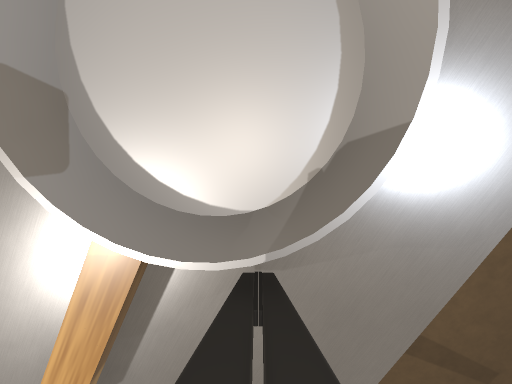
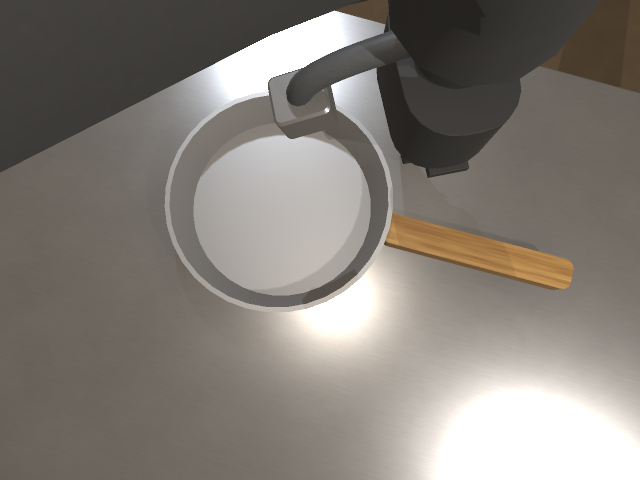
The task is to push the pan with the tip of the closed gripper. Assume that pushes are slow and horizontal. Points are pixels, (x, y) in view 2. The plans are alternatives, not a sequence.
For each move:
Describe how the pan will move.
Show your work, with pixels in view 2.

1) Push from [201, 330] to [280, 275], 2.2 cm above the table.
Center of mass: [294, 208]
Looking along the push, its line passes 3.8 cm right of the center of mass.
Pushing on the right turns it counterclockwise.
Answer: It slides, and turns counterclockwise by about 15° (seen from above).

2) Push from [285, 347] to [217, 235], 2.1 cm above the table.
Center of mass: [294, 208]
Looking along the push, its line passes 6.0 cm left of the center of mass.
Pushing on the left turns it clockwise.
Answer: It slides, and turns clockwise by about 35° (seen from above).

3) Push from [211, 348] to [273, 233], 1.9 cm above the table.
Center of mass: [294, 208]
Looking along the push, its line passes 0.4 cm left of the center of mass.
That leaves almost no lever to turn it.
Answer: It slides along with almost no turn.

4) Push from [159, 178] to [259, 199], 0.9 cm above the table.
Center of mass: [294, 208]
Looking along the push, its line passes 0.1 cm left of the center of mass.
That leaves almost no lever to turn it.
Answer: It slides along with almost no turn.

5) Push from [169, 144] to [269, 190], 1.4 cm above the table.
Center of mass: [294, 208]
Looking along the push, its line passes 0.3 cm left of the center of mass.
That leaves almost no lever to turn it.
Answer: It slides along with almost no turn.
